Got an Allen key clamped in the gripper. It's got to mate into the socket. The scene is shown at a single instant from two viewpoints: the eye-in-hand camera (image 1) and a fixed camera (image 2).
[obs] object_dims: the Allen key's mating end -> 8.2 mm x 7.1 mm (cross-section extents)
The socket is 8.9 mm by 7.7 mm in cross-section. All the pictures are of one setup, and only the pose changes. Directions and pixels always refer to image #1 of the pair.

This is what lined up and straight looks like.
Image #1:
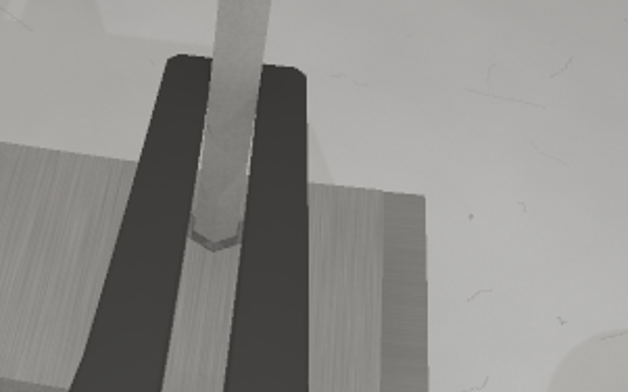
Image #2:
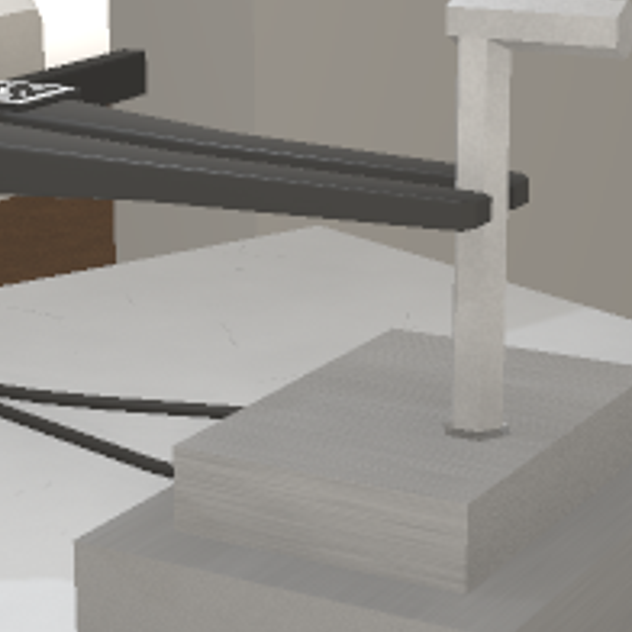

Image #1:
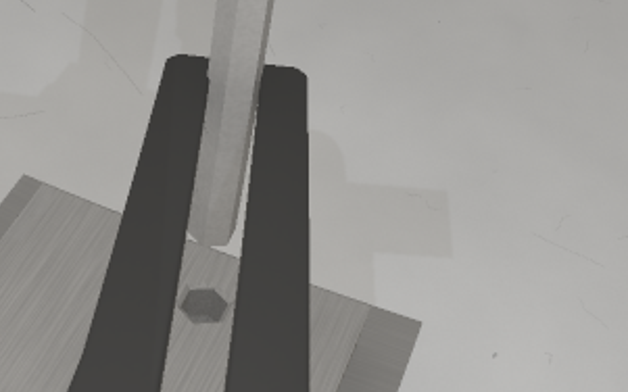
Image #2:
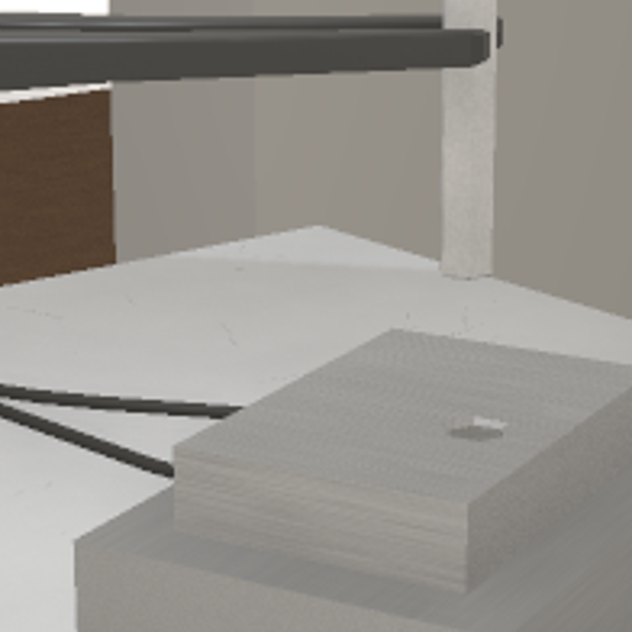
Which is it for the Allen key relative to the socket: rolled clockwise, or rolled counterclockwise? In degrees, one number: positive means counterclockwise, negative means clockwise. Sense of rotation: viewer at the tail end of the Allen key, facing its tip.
1.7

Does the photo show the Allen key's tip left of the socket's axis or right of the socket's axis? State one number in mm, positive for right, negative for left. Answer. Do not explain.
-0.8

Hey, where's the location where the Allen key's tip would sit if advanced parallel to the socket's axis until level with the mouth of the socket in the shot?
(198, 311)

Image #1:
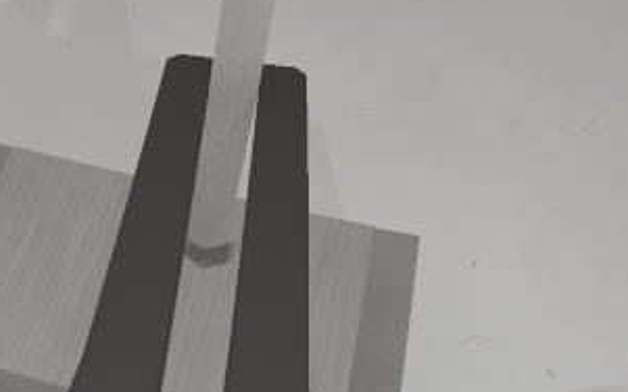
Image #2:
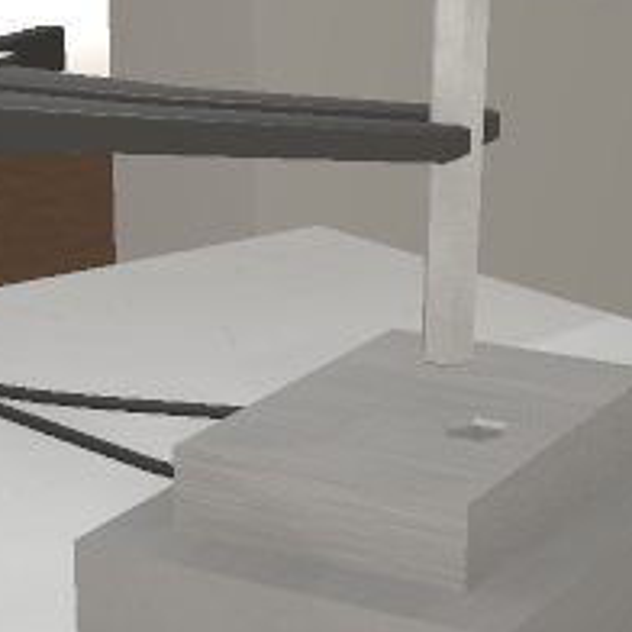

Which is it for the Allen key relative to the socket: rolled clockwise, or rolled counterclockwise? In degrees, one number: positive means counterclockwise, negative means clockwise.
3.0

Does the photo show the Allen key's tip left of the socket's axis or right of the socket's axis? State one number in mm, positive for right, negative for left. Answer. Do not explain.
-0.6

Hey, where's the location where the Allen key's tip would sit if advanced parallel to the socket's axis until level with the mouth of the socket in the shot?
(201, 267)
